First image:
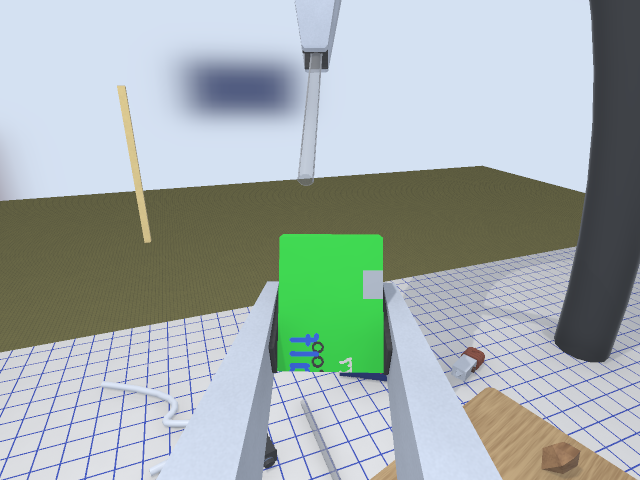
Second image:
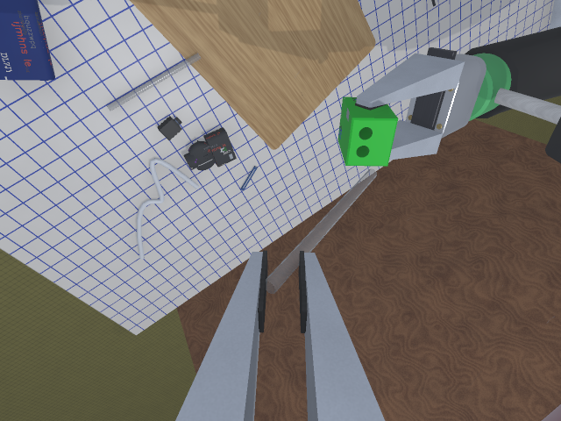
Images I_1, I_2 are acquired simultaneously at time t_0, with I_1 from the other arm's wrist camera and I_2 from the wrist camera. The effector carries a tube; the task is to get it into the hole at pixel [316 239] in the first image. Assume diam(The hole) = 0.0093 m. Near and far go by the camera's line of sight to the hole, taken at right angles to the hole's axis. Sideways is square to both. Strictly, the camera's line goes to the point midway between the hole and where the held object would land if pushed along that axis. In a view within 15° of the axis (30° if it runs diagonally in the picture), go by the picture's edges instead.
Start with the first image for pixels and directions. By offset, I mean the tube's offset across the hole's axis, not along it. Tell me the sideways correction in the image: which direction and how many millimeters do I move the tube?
Right, 4.5 mm

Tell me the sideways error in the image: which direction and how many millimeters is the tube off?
Left, 4.5 mm

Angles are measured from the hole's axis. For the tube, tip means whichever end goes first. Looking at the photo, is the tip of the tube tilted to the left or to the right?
To the left.

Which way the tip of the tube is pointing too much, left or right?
It points too much to the left.

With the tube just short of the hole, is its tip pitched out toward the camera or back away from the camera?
Out toward the camera

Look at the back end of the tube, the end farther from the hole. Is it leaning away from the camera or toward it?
Away

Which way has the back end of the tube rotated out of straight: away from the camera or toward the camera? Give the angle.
Away from the camera, 32°

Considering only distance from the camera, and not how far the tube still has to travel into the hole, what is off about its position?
It is too close to the camera

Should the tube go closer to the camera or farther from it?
Farther

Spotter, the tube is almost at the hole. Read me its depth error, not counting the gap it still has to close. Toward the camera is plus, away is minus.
+2.2 mm
